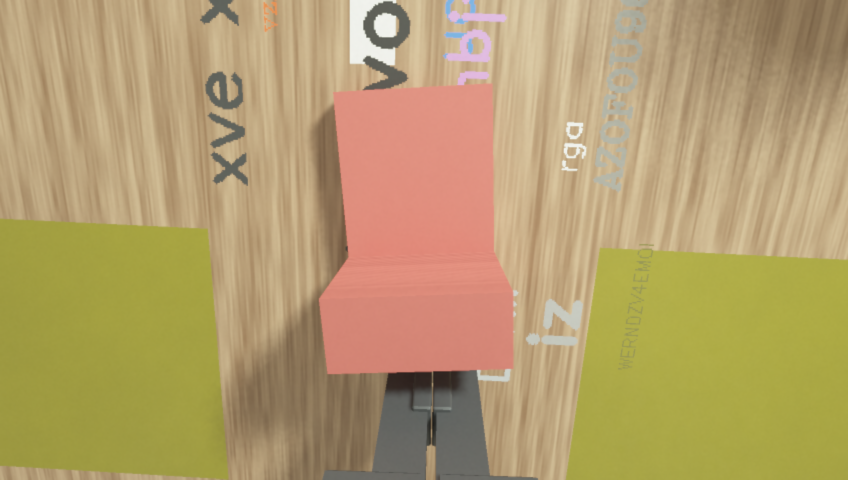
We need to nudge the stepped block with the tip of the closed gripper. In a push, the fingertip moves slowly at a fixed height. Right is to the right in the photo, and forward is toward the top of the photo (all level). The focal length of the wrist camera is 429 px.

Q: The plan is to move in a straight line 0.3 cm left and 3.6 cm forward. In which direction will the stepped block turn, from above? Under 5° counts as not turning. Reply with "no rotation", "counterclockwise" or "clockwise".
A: no rotation

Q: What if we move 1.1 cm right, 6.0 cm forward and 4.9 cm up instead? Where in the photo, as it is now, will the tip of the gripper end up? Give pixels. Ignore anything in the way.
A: [485, 218]

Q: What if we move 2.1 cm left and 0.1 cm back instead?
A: [374, 361]

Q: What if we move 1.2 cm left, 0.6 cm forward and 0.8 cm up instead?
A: [397, 355]

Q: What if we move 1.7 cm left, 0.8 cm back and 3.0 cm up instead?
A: [373, 438]

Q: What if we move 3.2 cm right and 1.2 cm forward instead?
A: [526, 328]
